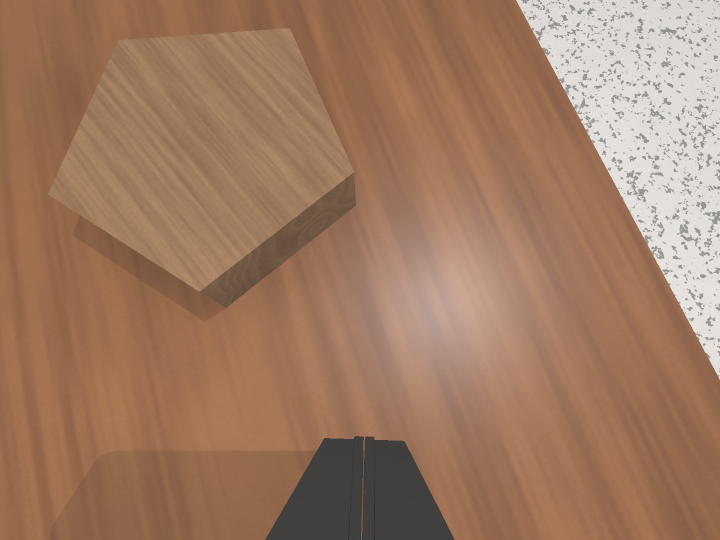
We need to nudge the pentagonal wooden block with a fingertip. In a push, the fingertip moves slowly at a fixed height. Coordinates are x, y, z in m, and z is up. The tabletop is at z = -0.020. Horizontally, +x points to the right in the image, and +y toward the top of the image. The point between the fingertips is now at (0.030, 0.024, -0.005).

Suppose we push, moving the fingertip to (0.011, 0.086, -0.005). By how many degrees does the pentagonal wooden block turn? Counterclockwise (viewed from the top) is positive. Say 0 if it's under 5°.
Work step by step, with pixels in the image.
The push goes from (363, 467) to (284, 194).
In the image, it goes mostly up.
The center of mass is at (215, 159). Projected to the push's height, it's at (208, 149).
The push's line passes right of the center of mass.
Pushing up, right of the center of mass, turns it counterclockwise.
Answer: 12
